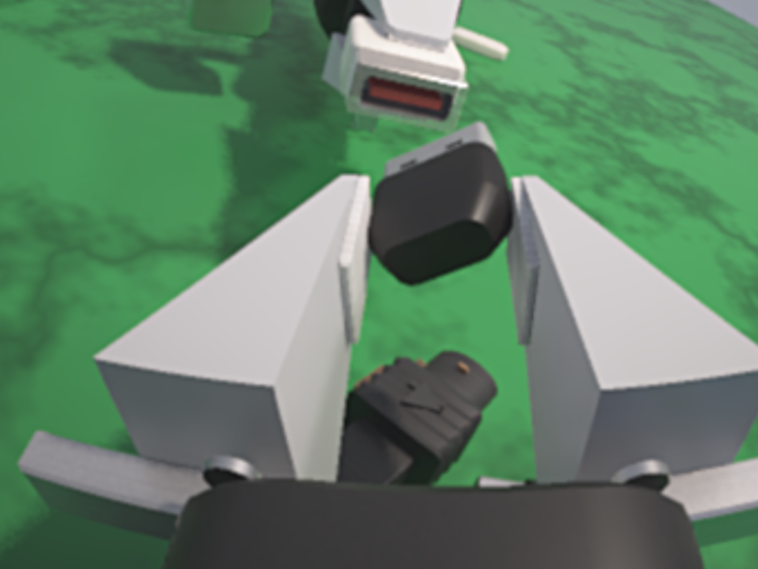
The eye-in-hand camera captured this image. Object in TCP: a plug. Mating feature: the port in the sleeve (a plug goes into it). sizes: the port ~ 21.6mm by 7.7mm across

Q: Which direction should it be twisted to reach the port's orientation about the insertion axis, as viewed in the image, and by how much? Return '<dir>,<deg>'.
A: clockwise,42
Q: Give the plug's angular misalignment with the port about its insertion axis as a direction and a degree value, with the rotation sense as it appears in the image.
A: anticlockwise 42 deg
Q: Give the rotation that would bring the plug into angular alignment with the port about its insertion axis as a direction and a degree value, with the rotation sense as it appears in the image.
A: clockwise 42 deg
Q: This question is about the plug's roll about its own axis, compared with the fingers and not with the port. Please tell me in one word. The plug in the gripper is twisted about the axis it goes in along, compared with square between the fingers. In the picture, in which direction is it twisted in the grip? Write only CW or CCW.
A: CCW
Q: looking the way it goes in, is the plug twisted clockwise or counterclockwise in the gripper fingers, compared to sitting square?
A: counterclockwise
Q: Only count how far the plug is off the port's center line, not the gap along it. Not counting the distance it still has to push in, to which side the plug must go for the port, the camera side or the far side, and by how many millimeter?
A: To the camera side, 1.3 mm.
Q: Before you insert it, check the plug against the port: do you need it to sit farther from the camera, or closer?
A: Closer
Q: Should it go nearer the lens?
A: Yes
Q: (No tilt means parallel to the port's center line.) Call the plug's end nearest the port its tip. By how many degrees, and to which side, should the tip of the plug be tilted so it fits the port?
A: 8° to the left
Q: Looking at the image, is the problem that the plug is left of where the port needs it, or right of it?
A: It's right of it.
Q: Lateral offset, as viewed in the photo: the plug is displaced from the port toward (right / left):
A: Right
